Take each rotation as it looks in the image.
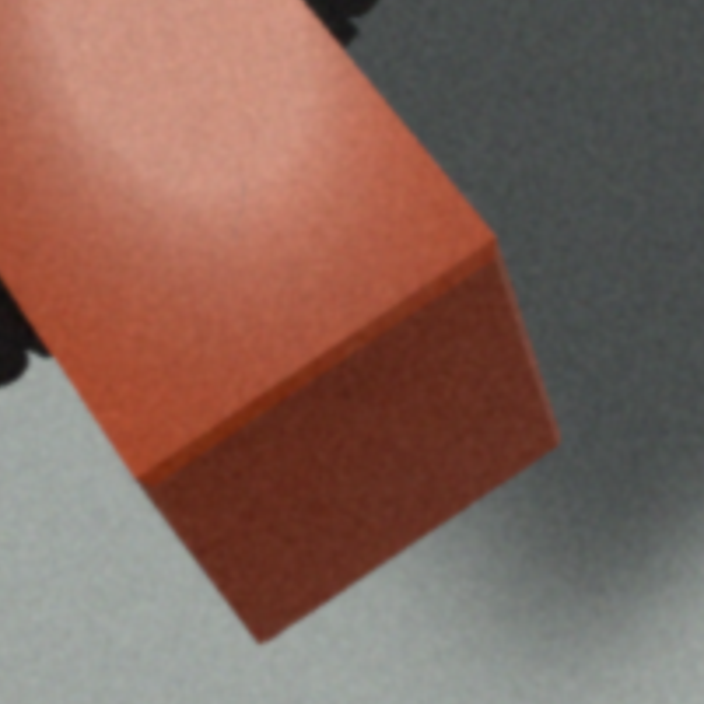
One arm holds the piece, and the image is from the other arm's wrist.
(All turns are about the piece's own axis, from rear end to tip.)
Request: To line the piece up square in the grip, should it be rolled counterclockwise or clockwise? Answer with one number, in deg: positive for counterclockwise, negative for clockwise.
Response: 17

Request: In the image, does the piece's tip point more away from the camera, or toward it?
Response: Toward

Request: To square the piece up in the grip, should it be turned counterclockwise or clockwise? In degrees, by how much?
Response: Counterclockwise, 17°
